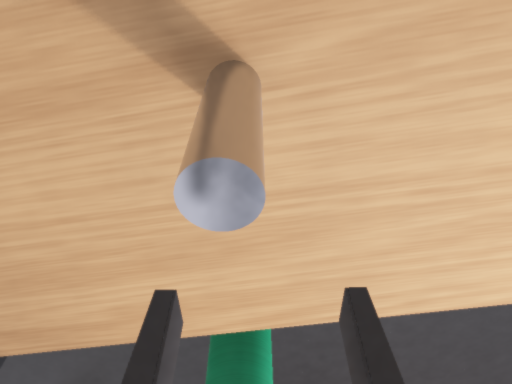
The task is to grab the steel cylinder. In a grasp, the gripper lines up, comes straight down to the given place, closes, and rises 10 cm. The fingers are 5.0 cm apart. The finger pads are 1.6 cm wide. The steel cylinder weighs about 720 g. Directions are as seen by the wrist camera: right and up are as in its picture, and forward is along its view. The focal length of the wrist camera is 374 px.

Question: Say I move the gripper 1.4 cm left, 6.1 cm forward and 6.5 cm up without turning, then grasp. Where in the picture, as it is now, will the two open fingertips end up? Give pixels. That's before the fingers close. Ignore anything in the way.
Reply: [176, 129] and [281, 127]

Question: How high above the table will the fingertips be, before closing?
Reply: 5.6 cm

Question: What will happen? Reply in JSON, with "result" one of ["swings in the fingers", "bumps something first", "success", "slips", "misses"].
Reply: {"result": "success"}

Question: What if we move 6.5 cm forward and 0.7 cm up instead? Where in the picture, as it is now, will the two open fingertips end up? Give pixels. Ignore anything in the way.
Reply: [207, 250] and [310, 249]

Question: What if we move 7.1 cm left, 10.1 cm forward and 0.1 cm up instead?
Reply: [93, 251] and [179, 249]

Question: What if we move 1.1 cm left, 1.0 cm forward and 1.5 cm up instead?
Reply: [153, 253] and [301, 252]

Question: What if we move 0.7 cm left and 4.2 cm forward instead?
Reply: [182, 276] and [301, 274]

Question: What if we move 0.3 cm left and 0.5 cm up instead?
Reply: [172, 290] and [333, 288]

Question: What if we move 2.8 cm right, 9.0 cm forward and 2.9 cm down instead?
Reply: [263, 309] and [354, 308]
